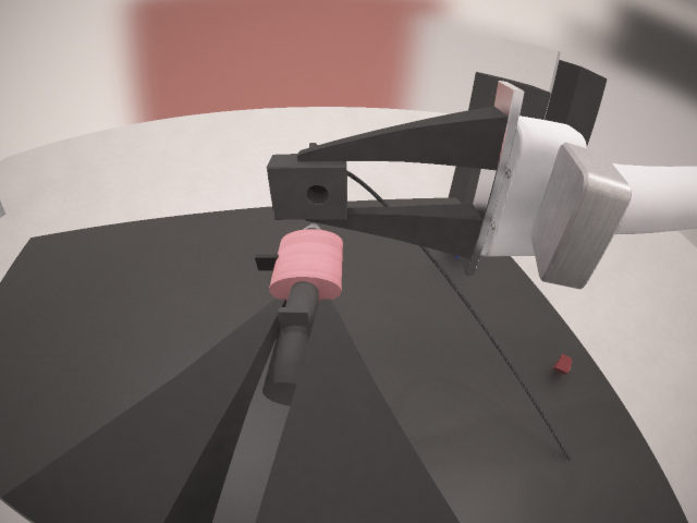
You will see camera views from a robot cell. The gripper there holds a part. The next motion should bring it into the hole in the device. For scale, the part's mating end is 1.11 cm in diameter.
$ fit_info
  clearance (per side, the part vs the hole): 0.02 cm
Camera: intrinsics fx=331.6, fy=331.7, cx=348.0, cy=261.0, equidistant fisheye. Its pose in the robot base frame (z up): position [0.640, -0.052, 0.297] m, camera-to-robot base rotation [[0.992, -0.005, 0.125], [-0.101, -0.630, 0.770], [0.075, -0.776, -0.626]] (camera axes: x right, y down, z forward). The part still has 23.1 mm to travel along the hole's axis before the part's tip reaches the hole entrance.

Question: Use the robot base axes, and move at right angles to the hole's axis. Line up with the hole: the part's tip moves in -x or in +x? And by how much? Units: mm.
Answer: 0.4 mm -x
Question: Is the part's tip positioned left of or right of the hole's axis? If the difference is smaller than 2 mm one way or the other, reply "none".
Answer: none
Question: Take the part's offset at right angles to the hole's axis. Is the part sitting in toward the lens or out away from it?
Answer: out
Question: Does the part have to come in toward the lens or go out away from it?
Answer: in
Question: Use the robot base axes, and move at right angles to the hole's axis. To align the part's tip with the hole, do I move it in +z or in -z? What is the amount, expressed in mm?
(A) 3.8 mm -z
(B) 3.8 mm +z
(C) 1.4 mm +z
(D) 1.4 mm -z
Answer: B
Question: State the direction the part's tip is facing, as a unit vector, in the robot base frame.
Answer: [0.11, 0.99, 0.07]
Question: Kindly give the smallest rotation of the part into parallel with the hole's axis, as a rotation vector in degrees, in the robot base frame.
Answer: [0, 0, 0]
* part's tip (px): [313, 227]
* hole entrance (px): [317, 195]
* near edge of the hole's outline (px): [319, 185]
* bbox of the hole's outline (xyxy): [306, 185, 328, 204]
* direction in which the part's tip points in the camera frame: [0.01, -0.68, 0.74]
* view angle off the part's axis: 37 degrees
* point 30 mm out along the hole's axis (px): [311, 230]
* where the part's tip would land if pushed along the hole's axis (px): [317, 201]
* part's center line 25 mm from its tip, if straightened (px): [308, 264]
